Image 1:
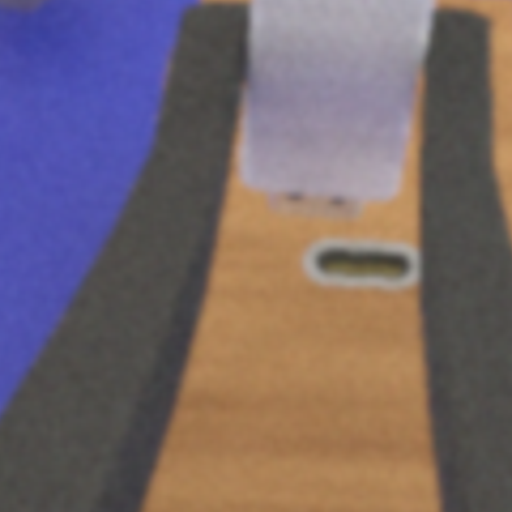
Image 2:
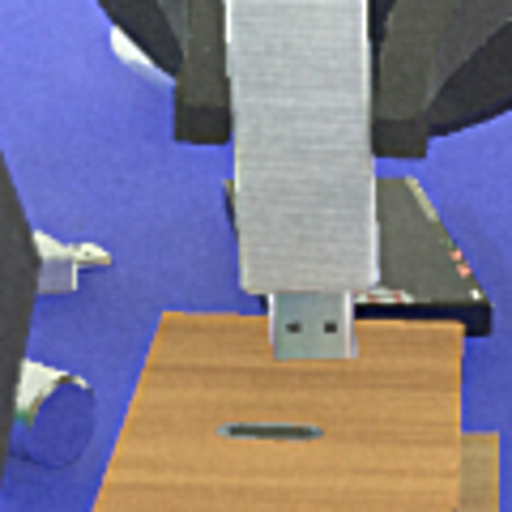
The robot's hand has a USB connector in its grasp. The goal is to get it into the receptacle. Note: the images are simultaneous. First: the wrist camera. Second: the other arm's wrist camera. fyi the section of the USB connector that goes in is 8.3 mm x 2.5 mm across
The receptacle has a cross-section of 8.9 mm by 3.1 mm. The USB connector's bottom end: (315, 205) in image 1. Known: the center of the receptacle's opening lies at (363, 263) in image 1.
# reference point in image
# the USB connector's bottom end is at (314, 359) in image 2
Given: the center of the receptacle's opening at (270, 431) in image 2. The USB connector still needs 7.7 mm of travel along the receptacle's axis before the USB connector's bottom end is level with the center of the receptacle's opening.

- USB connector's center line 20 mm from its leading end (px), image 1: (331, 80)
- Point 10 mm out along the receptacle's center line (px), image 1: (367, 184)
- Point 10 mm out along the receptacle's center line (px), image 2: (269, 337)
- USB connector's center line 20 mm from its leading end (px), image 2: (304, 158)
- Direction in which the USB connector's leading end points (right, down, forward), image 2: [0.01, 0.98, 0.20]
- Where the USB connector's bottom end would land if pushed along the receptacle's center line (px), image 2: (314, 431)
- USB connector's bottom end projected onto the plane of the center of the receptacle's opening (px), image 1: (313, 266)
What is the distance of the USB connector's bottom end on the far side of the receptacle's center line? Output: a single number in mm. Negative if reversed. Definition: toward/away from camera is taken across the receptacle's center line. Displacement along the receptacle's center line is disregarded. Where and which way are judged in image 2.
0.3
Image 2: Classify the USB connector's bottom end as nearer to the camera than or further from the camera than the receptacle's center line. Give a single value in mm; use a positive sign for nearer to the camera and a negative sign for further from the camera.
-0.3
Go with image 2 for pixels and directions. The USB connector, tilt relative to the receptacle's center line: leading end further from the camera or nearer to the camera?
Nearer
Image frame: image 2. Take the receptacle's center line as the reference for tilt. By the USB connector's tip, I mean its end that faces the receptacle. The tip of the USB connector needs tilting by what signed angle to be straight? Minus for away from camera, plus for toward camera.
-13.0°
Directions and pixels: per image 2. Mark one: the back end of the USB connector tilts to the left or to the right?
left
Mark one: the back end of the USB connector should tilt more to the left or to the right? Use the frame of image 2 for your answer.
right
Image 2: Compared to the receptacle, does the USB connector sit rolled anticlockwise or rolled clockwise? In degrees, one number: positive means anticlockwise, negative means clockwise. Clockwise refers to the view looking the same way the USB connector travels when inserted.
0.0
